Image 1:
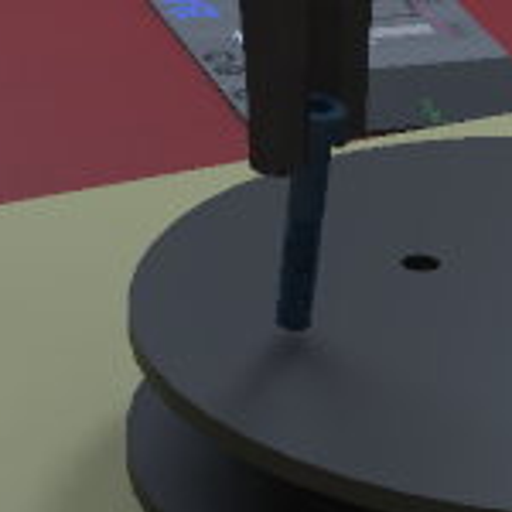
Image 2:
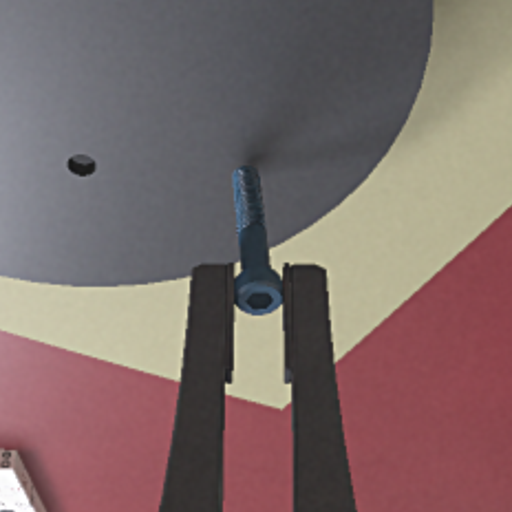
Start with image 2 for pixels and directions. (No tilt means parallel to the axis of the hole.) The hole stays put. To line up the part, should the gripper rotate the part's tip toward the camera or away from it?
Rotate the tip 6° toward the camera.
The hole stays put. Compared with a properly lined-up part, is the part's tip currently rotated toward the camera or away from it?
The tip is rotated 6° away from the camera.
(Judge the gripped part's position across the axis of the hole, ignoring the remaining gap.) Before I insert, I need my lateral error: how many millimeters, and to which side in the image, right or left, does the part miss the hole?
30 mm, right
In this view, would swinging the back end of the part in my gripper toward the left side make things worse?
No
